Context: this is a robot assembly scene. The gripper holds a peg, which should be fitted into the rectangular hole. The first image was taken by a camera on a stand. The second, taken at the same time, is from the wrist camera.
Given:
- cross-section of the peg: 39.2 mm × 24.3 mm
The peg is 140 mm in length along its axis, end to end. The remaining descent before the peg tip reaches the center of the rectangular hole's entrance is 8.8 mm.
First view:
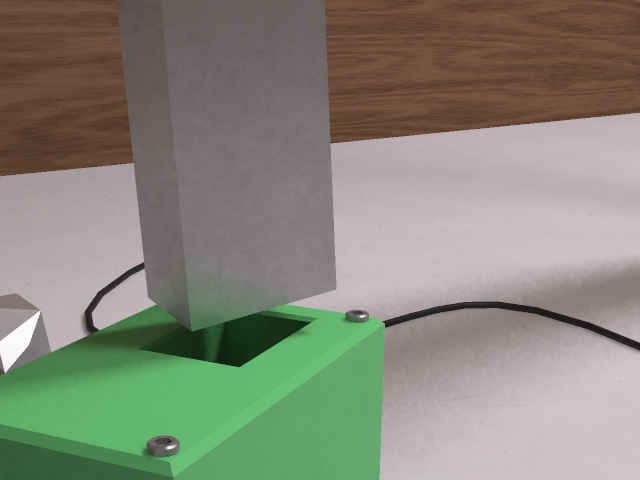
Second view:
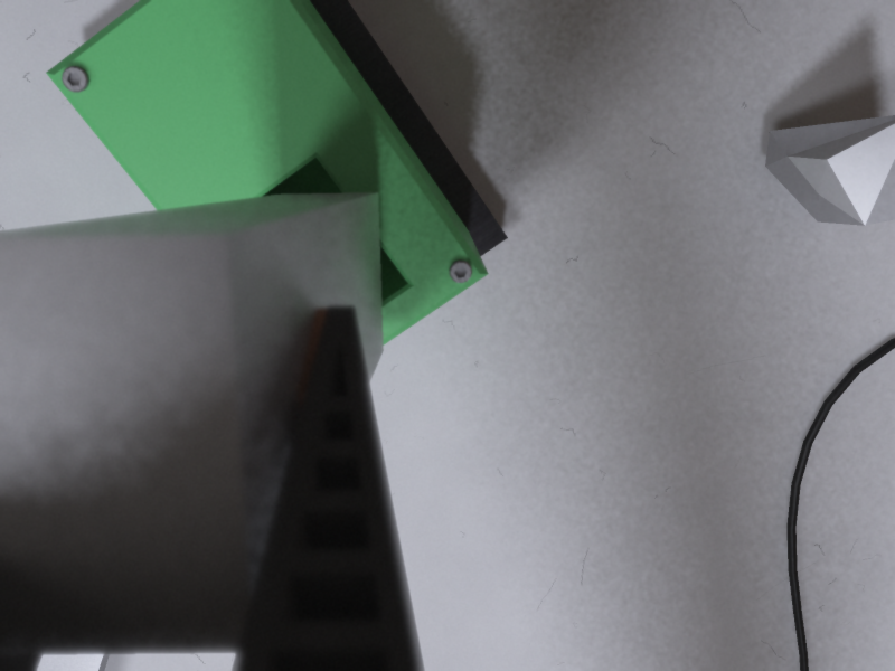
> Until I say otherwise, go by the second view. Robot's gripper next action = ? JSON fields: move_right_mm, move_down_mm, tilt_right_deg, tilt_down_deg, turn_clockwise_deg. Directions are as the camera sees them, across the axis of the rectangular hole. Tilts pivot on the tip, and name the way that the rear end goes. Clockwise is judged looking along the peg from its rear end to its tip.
{"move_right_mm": -2.4, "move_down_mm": -4.0, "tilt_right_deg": 5, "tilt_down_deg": 7, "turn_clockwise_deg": -34}
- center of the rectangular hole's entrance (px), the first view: x=231, y=332
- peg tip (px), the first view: x=242, y=293
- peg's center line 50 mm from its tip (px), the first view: x=227, y=92
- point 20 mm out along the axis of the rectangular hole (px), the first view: x=232, y=252
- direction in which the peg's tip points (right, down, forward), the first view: [0.04, 0.93, 0.35]
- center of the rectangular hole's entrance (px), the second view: x=323, y=250
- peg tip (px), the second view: x=331, y=273
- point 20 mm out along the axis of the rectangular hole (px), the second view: x=318, y=268
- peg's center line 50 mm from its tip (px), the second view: x=293, y=304
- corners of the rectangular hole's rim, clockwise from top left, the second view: x=236, y=214, x=315, y=157, x=408, y=284, x=331, y=337
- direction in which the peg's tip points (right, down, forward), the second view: [0.01, -0.18, 0.98]
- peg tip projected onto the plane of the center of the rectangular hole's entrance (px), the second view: x=333, y=265
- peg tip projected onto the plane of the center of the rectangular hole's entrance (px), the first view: x=242, y=327
